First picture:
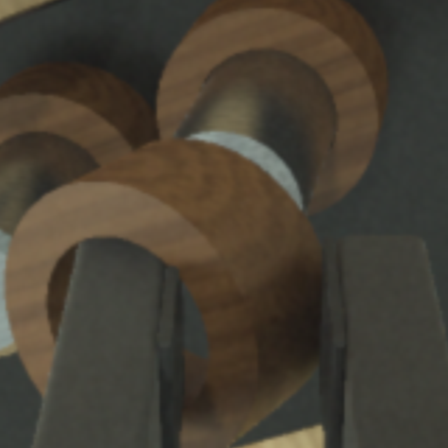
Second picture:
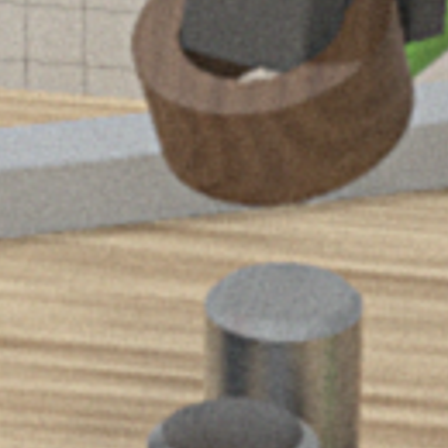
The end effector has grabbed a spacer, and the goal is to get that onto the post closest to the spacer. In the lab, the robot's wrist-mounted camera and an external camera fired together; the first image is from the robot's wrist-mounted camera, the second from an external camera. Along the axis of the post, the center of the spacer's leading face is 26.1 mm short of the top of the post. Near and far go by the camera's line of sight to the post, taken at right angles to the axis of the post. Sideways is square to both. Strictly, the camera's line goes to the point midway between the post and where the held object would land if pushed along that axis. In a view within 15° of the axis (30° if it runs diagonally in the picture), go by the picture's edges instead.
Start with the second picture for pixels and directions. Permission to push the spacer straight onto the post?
Not yet. Tilt the spacer's rear end 12° right and 18° away from the camera, pivoting on its leading end. Move the spacer 4 mm towards the camera. Then slide it straight on.
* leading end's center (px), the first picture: [207, 277]
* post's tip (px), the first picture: [220, 212]
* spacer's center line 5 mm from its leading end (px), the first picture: [185, 290]
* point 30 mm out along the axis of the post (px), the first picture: [176, 304]
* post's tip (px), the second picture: [284, 291]
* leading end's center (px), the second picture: [286, 116]
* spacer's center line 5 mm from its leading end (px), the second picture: [280, 91]
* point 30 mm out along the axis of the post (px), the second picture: [288, 103]
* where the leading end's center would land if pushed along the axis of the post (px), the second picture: [283, 279]
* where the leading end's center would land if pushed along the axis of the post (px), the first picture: [242, 200]
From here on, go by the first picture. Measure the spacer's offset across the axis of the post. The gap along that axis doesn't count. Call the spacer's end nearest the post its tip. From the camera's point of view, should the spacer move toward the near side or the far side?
Toward the far side.
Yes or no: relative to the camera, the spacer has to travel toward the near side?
No
